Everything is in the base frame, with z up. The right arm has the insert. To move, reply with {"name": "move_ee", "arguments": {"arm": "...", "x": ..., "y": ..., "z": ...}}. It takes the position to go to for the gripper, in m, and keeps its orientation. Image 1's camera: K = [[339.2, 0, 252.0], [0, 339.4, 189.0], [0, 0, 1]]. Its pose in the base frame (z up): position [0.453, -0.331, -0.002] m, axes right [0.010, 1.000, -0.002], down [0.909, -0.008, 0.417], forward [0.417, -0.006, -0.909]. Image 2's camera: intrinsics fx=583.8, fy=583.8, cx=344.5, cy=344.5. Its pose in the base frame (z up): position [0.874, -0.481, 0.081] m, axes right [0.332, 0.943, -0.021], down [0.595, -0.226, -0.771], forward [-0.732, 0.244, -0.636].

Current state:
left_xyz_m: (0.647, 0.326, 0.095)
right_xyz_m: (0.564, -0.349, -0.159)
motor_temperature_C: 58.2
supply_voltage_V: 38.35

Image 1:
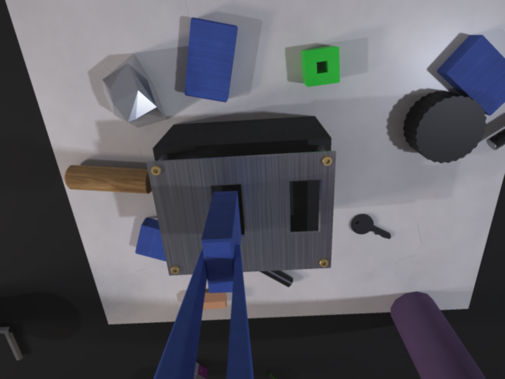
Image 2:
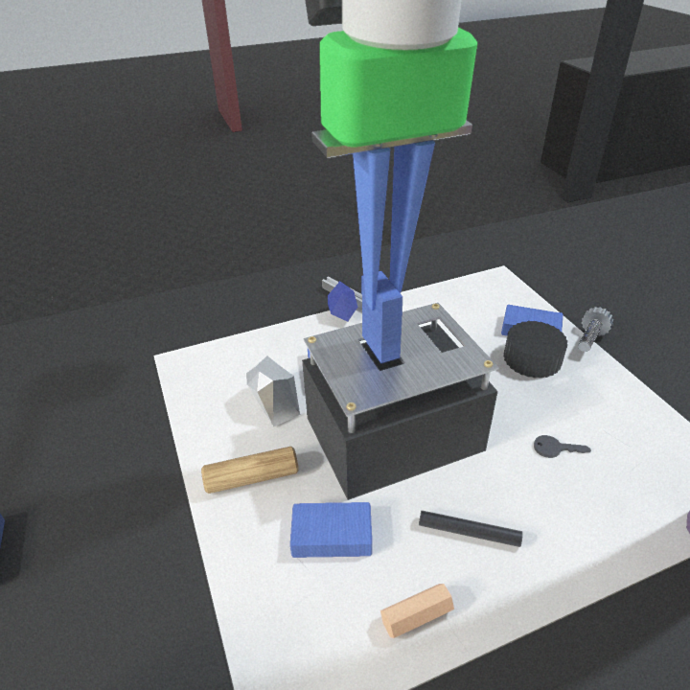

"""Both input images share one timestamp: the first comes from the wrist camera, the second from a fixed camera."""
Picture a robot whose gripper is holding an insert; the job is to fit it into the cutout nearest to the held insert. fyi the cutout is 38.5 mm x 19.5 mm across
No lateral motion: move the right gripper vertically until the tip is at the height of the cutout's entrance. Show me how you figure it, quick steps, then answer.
Now at (0.564, -0.349, -0.159)
Move by (0.000, 0.000, -0.003)
x: 0.564 + 0.000 = 0.564
y: -0.349 + 0.000 = -0.349
z: -0.159 - 0.003 = -0.162
So: {"name": "move_ee", "arguments": {"arm": "right", "x": 0.564, "y": -0.349, "z": -0.162}}
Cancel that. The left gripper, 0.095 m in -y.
{"name": "move_ee", "arguments": {"arm": "left", "x": 0.647, "y": 0.231, "z": 0.095}}
